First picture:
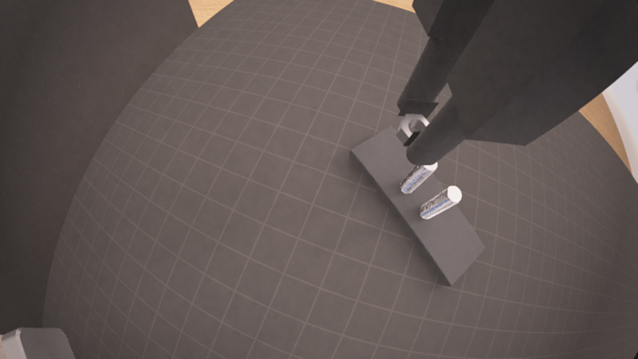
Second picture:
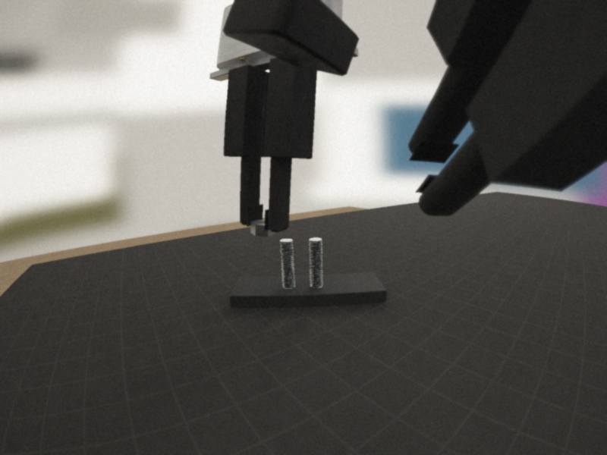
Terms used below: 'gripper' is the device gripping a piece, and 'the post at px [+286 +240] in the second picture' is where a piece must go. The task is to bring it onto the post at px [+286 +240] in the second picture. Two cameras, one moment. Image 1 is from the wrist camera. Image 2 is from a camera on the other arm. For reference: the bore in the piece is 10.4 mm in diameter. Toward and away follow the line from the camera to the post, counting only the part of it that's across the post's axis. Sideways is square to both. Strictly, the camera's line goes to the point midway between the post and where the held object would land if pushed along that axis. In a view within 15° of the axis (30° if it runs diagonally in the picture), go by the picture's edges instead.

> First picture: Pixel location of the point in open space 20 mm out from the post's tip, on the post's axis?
(447, 143)
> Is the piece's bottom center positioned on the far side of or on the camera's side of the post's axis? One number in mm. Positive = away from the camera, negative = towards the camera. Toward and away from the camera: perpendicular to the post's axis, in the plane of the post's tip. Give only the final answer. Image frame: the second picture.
-0.5
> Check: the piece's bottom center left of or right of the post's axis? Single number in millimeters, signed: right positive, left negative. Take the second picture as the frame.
-16.9
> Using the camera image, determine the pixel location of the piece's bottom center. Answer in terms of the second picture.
(263, 233)
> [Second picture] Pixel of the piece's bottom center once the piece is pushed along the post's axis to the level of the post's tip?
(263, 241)
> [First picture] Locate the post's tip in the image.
(430, 162)
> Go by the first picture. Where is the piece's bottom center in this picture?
(411, 135)
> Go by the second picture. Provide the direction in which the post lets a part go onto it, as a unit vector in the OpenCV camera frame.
[0.03, 0.98, 0.21]
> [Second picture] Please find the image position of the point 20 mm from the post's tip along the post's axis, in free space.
(285, 213)
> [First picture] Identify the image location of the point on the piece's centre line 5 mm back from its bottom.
(415, 131)
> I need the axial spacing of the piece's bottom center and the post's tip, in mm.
6.1 mm
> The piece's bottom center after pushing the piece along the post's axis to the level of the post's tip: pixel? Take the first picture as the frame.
(407, 141)
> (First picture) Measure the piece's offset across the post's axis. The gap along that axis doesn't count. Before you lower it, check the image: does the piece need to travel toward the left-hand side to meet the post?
No
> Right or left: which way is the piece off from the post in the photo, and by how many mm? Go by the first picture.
Left, 16.9 mm
